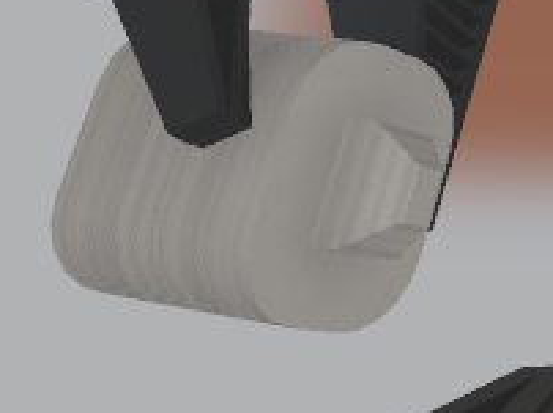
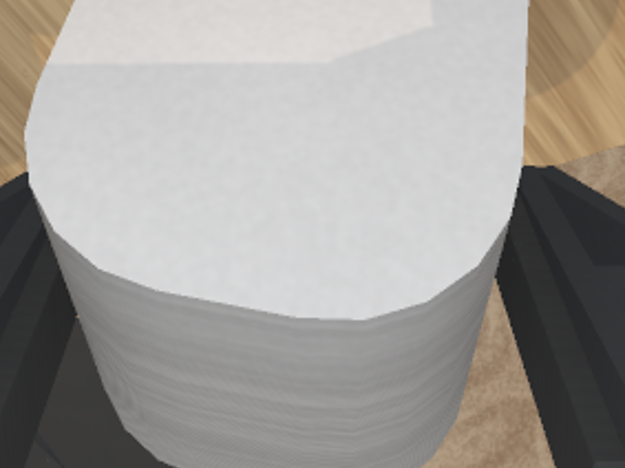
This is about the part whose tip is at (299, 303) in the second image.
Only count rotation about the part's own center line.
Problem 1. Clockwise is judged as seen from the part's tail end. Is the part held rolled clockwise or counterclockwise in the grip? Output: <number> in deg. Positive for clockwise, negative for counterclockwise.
11.0
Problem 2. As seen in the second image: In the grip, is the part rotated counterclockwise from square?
No
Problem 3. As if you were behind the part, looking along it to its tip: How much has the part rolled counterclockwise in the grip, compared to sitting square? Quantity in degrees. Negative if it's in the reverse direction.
-11.0
